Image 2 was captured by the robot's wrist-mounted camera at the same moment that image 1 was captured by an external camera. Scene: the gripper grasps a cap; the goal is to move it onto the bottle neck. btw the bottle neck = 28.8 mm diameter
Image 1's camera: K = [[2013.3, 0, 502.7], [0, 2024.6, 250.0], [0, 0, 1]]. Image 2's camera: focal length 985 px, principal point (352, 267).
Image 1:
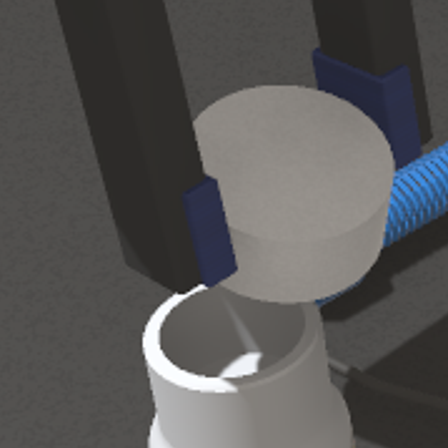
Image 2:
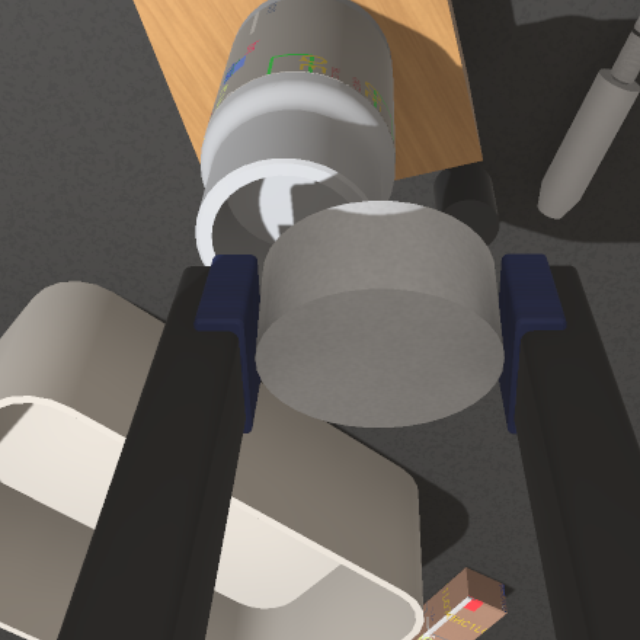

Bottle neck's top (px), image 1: (232, 328)
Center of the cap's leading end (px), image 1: (281, 223)
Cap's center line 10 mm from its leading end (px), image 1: (286, 181)
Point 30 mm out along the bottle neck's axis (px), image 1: (205, 177)
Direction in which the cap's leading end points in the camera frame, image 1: [-0.15, 0.65, 0.75]
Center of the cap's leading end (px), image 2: (378, 278)
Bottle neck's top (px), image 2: (288, 242)
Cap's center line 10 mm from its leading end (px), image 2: (379, 335)
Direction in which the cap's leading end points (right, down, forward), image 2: [0.01, -0.77, 0.63]
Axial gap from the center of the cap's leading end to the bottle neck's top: 12.0 mm
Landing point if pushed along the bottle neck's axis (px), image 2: (378, 232)
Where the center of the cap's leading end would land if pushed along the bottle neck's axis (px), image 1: (290, 282)

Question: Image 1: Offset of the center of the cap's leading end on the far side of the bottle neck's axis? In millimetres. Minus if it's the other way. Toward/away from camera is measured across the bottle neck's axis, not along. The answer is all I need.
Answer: 9.4

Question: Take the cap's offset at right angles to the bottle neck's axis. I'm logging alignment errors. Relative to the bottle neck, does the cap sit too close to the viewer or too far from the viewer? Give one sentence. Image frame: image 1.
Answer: It sits too far from the viewer.

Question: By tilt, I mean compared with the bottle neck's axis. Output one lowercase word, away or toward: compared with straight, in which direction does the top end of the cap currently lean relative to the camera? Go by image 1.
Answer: toward

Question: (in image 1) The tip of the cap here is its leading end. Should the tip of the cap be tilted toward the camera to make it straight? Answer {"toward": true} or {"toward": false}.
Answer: {"toward": true}
